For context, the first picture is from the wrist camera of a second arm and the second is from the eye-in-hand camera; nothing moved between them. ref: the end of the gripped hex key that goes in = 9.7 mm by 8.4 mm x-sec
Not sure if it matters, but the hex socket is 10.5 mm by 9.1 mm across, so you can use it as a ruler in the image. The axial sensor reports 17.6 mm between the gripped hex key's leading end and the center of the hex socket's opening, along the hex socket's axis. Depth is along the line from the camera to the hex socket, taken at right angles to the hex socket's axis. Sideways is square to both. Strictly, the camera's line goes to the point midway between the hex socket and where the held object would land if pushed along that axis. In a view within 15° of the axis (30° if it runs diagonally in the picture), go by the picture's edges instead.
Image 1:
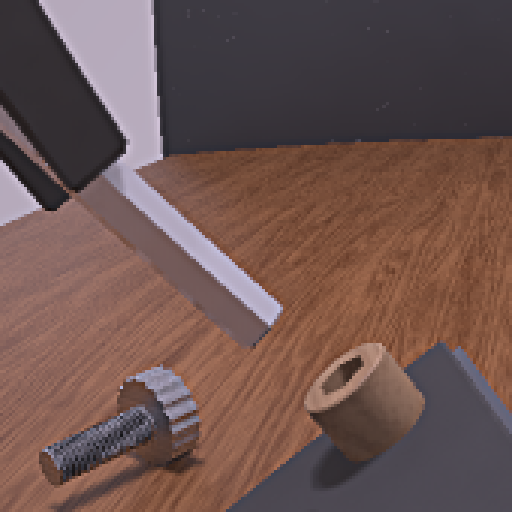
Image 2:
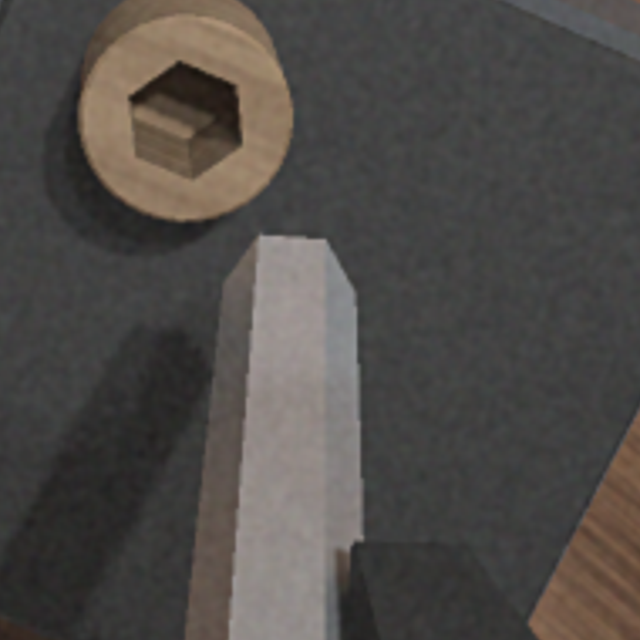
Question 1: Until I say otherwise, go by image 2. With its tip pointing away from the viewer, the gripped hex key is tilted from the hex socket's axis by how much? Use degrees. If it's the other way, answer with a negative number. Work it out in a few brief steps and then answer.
Tip at [289, 284]
30 mm back along its center line: [279, 536]
If it were straight, that would be at [337, 478]
The difference has a component of 49.8 px away from the viewer
At about 15.9 px/mm, that's 49.8 / 15.9 = 3.1 mm
Its back end leans asin(3.1 / 30) = 6° that way, so its tip points toward the viewer
Final answer: -6
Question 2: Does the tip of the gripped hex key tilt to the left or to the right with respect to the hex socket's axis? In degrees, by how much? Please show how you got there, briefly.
Tip at [289, 284]
30 mm back along its center line: [279, 536]
If it were straight, that would be at [337, 478]
The difference has a component of 67.2 px to the left
At about 17.14 px/mm, that's 67.2 / 17.14 = 3.9 mm
Its back end leans asin(3.9 / 30) = 7° that way, so its tip points to the right
Final answer: 7 degrees right
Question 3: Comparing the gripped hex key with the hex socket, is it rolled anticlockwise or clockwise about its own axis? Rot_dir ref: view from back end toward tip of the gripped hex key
anticlockwise
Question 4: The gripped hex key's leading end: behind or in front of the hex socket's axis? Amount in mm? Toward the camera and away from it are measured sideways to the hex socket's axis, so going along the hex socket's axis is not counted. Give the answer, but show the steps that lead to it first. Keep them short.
Image 2: tip at [289, 284], hex socket at [185, 121]
Image 1: tip at [265, 330], hex socket at [342, 375]
Let g be the gap along the axis, d the offset away from image 2's camera, and s the offset to the right in image 2
s ≈ 5.5 mm
In image 2 it looks 12.9 mm out along the axis: 0.29 g + 0.96 d - 0.06 s = 12.9
In image 1 it looks 13.7 mm out along the axis: 0.94 g - 0.15 d - 0.29 s = 13.7
Solving: g = 17.6 mm, d = 8.5 mm
Final answer: 8.5 mm behind
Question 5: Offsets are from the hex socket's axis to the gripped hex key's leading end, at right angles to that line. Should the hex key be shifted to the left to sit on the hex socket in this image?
Yes
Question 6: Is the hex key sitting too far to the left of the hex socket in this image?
No
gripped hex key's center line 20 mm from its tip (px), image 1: [173, 248]
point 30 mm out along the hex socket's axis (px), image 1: [236, 245]
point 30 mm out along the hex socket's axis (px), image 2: [202, 250]
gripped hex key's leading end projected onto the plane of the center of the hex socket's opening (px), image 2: [270, 205]
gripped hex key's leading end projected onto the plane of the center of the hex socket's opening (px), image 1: [330, 408]
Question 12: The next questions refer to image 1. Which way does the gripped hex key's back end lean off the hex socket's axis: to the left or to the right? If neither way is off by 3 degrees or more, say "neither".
left
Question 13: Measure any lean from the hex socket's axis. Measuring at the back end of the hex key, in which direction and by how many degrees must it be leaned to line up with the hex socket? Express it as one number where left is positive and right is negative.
-9°
